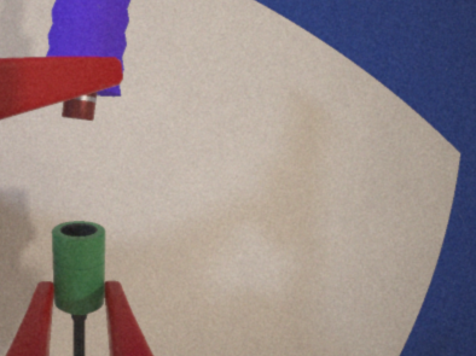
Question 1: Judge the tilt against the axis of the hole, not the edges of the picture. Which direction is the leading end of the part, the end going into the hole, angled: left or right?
left

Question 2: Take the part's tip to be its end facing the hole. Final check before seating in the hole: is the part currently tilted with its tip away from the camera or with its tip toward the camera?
It is tilted with its tip 4° toward the camera.

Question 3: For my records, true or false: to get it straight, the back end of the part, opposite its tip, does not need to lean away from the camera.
True
